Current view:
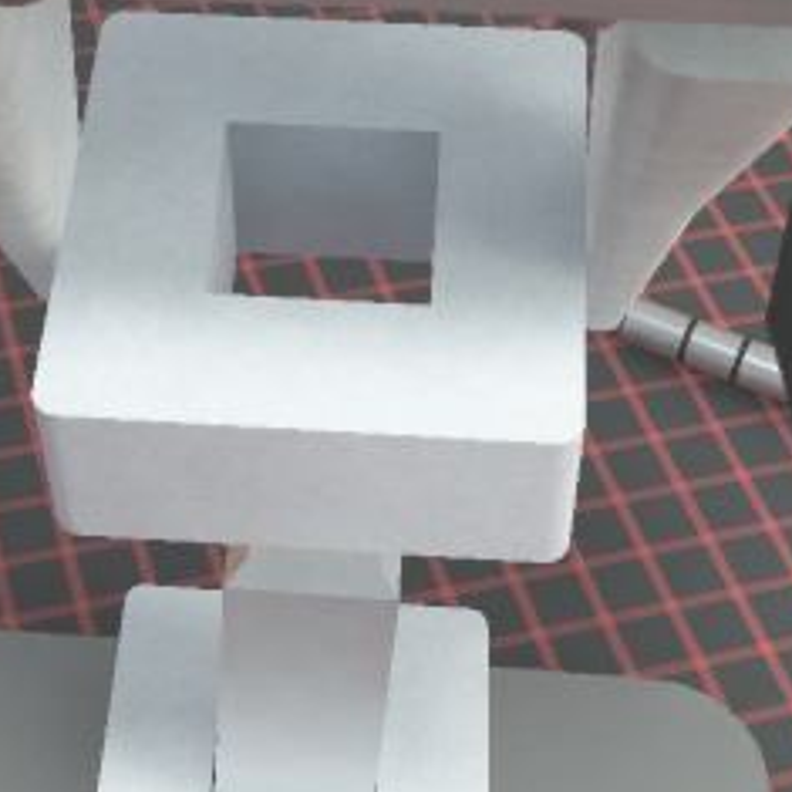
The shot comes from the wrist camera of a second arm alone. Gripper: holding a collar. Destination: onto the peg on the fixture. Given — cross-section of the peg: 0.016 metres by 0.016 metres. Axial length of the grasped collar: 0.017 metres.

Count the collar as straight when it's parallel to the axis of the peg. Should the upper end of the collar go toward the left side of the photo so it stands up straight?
No
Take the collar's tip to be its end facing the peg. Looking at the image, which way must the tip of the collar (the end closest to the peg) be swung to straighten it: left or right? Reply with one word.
left
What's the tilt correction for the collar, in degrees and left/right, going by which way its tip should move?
4° left
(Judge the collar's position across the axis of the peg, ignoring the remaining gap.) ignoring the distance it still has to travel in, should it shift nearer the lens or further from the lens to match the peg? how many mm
further from the lens, 5.8 mm
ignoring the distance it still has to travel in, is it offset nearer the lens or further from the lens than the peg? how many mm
nearer the lens, 5.8 mm
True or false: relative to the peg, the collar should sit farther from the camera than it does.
True
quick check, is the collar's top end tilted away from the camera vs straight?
no
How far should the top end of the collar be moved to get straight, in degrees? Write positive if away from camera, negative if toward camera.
+10°
